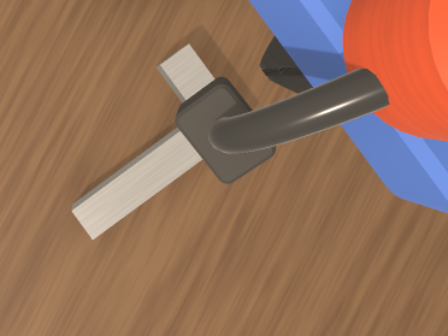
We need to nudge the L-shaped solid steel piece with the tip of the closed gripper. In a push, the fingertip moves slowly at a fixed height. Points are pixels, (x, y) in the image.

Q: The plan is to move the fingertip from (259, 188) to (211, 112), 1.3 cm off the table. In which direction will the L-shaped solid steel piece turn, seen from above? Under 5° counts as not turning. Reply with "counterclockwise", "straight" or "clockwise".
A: counterclockwise
